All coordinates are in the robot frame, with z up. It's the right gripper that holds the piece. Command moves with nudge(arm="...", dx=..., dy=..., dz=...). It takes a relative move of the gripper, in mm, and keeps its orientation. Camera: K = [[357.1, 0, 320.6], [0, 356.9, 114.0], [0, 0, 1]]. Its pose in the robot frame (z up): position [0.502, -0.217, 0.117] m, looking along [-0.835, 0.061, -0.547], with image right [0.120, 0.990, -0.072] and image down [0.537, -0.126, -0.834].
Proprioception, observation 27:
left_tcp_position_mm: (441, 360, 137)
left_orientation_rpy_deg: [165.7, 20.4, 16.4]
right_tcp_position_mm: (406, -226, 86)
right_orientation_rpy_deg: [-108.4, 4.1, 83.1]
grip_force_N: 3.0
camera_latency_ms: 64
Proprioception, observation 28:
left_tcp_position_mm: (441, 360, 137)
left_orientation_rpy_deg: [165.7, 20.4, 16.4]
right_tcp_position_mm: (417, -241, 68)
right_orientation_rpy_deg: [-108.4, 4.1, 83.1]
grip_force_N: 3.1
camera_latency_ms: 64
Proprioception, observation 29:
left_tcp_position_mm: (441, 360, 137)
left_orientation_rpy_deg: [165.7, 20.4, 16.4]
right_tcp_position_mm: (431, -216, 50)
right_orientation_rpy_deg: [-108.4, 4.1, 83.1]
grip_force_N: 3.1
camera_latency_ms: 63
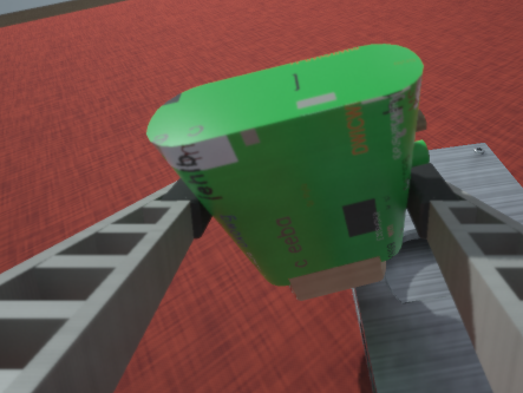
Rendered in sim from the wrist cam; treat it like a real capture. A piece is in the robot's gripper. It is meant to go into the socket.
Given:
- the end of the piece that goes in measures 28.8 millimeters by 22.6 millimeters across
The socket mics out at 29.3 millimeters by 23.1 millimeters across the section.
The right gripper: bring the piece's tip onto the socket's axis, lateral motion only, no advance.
nudge(arm="right", dx=-1, dy=30, dz=0)
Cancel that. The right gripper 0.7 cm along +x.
nudge(arm="right", dx=7, dy=0, dz=0)
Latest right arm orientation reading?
[-108.4, 4.1, 83.1]
